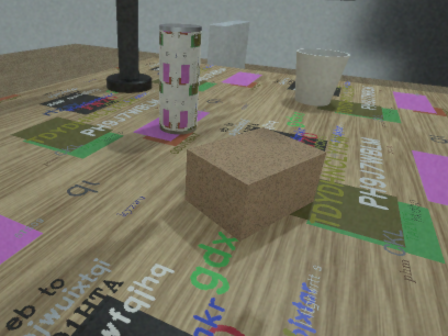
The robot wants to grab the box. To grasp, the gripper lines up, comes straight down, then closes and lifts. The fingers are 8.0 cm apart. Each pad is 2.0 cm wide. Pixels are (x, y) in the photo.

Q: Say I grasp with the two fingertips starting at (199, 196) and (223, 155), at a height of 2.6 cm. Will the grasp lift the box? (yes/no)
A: no
